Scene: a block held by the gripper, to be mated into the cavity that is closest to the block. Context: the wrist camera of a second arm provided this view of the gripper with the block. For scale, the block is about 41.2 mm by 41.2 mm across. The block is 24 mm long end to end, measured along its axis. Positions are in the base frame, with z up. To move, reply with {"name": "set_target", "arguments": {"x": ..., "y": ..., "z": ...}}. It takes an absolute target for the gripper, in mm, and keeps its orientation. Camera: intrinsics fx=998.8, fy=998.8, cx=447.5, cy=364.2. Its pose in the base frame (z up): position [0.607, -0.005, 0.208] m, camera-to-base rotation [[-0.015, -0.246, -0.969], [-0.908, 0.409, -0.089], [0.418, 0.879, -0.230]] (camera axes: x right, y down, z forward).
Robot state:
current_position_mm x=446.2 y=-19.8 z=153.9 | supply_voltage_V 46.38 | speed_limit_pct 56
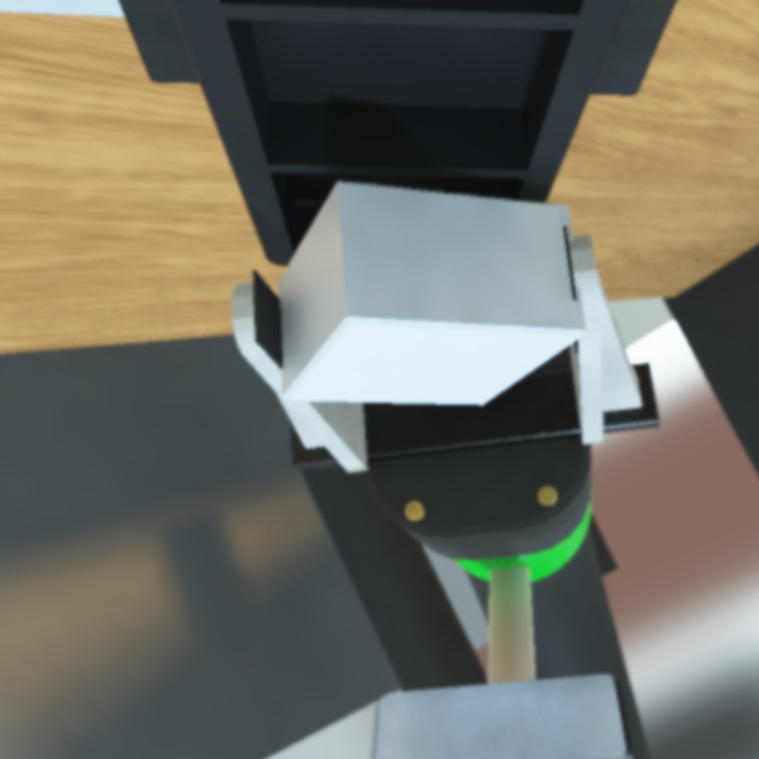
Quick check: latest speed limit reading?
56%
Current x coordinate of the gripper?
446.2 mm
